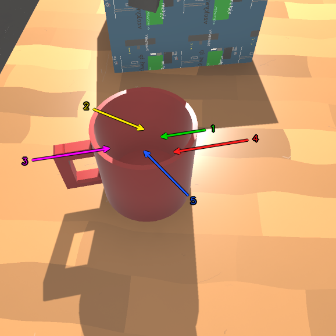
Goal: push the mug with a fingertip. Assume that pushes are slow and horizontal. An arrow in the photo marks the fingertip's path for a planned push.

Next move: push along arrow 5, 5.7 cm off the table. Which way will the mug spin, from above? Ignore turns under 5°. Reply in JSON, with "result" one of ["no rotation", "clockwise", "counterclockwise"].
{"result": "no rotation"}
